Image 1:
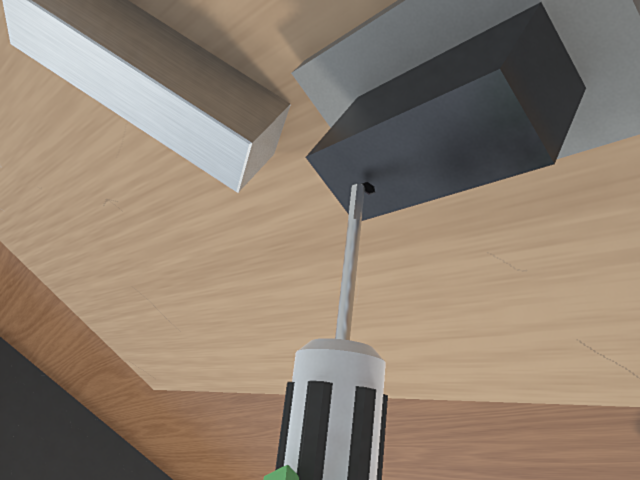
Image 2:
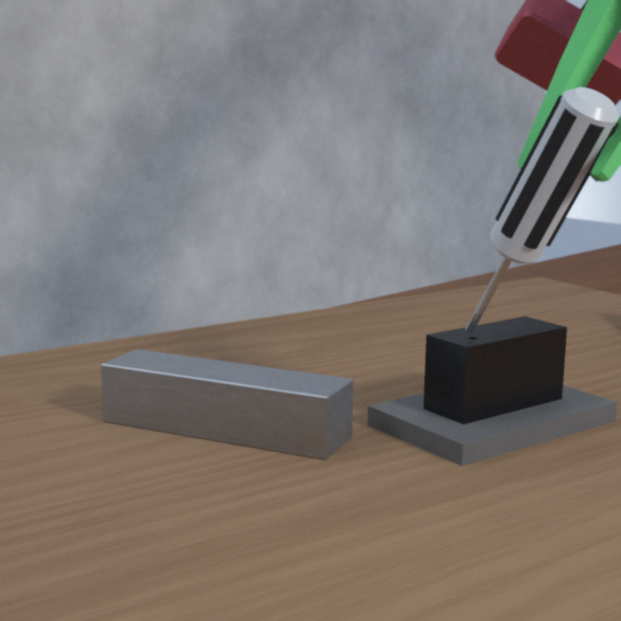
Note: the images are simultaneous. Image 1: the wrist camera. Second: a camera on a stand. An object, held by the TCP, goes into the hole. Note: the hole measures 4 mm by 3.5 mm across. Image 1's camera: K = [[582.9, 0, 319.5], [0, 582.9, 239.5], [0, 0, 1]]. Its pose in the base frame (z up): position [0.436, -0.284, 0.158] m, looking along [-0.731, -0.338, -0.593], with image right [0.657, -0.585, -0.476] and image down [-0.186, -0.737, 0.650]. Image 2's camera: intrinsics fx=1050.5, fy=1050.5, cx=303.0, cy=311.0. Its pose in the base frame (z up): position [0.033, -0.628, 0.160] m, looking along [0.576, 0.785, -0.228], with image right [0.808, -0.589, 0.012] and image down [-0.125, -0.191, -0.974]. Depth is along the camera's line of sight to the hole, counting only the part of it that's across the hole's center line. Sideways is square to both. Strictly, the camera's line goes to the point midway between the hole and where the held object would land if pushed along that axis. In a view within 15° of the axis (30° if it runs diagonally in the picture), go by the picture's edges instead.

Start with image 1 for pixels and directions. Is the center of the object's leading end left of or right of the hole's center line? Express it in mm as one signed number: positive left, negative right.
2.4
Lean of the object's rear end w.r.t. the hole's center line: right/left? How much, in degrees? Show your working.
Tip at [358, 186]
50 mm back along its center line: [338, 381]
If it were straight, that would be at [253, 329]
The difference has a component of 103.7 px right
At about 4.57 px/mm, that's 103.7 / 4.57 = 22.7 mm
Its rear end leans asin(22.7 / 50) = 27° that way, so its tip points left
Answer: right, 27°
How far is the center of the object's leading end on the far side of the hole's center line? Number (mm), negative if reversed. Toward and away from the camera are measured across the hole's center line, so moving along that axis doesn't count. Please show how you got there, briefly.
Image 1: tip at [358, 186], hole at [368, 188]
Image 2: tip at [468, 330], hole at [473, 338]
Let g be the gap along the axis, d the offset away from image 1's camera, and s the offset to the right in image 1
s ≈ -2.4 mm
In image 1 it looks 1.0 mm out along the axis: 0.73 g + 0.68 d + 0.01 s = 1.0
In image 2 it looks 2.9 mm out along the axis: 0.97 g - 0.23 d - 0.08 s = 2.9
Solving: g = 2.5 mm, d = -1.2 mm
Answer: -1.2
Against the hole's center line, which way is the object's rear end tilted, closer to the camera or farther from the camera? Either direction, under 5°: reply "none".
farther
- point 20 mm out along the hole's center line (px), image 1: [333, 237]
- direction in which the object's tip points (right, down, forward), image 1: [0.12, -0.93, 0.35]
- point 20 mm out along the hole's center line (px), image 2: [475, 290]
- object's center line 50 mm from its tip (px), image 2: [521, 234]
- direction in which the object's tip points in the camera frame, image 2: [-0.31, 0.75, 0.58]
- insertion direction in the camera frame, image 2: [-0.01, 0.97, 0.23]
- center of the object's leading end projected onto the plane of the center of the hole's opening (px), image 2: [468, 336]
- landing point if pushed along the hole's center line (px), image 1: [362, 180]
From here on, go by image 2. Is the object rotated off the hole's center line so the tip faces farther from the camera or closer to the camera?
farther
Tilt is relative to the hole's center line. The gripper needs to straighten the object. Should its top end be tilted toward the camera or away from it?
away
